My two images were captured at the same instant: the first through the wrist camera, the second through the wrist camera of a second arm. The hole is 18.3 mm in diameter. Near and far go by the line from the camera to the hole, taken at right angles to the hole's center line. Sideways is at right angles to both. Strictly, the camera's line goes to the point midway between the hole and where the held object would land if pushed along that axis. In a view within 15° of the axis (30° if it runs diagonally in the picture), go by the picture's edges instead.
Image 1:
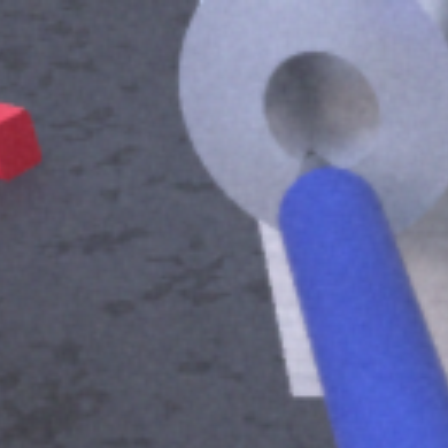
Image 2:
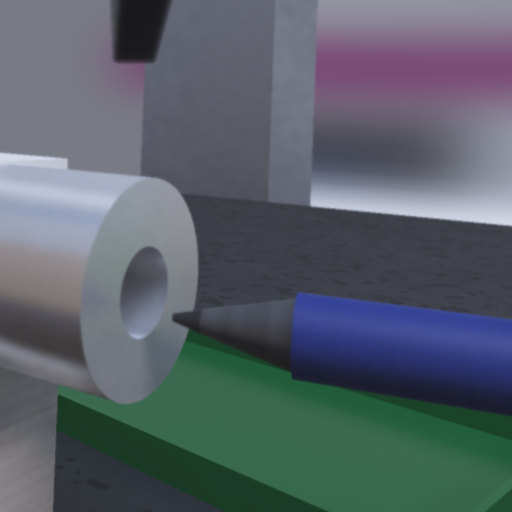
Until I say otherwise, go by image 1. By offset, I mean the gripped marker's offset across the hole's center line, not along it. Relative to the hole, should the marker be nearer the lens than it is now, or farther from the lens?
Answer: Nearer
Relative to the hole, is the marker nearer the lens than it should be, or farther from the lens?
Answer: Farther
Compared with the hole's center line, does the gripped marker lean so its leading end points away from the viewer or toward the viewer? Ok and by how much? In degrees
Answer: Away, 6 degrees
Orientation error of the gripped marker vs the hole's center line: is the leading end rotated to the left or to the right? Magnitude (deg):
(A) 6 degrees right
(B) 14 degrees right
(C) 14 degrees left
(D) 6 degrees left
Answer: C
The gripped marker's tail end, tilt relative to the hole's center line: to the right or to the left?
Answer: Right
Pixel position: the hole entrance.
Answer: (322, 112)
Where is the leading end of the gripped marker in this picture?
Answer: (310, 154)
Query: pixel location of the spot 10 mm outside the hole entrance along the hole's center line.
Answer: (313, 139)
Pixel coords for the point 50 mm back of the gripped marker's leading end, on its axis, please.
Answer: (360, 311)
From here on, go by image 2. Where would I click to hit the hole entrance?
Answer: (145, 292)
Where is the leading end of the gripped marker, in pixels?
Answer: (172, 317)
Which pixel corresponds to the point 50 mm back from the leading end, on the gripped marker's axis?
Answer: (462, 359)
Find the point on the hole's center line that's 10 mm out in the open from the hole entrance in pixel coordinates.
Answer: (189, 301)
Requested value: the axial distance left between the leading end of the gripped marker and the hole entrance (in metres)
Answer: 0.0073 m
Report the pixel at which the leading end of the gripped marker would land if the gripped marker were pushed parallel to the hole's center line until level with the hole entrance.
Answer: (140, 310)
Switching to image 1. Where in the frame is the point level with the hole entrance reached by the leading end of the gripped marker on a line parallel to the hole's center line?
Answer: (316, 134)
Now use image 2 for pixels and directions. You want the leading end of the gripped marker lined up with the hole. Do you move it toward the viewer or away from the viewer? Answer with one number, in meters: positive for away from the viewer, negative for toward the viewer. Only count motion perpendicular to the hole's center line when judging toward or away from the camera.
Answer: 0.0005
